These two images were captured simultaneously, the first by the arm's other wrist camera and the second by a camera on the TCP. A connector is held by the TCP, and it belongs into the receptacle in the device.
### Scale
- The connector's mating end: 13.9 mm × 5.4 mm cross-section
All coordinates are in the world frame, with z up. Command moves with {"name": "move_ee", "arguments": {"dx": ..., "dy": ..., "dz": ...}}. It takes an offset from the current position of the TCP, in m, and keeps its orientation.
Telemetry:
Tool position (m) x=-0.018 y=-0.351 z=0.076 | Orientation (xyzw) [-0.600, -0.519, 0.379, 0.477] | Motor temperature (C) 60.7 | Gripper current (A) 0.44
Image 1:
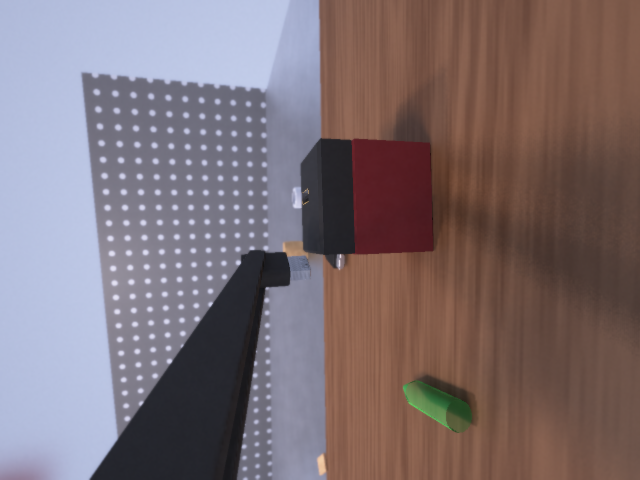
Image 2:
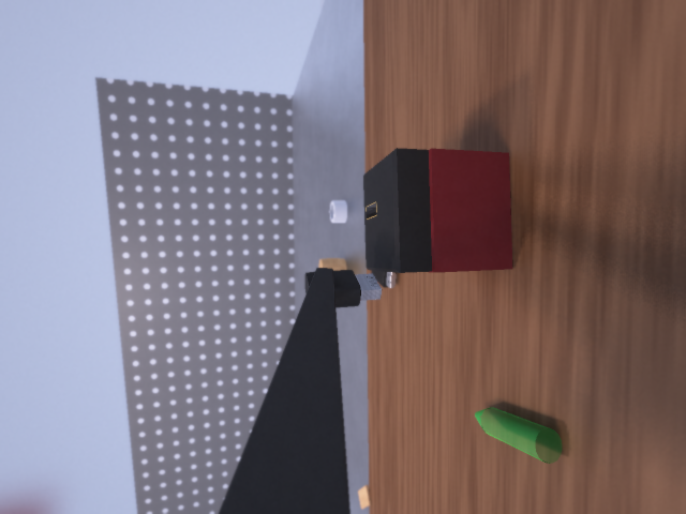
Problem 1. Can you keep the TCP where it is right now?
{"name": "move_ee", "arguments": {"dx": 0.000, "dy": 0.000, "dz": 0.000}}
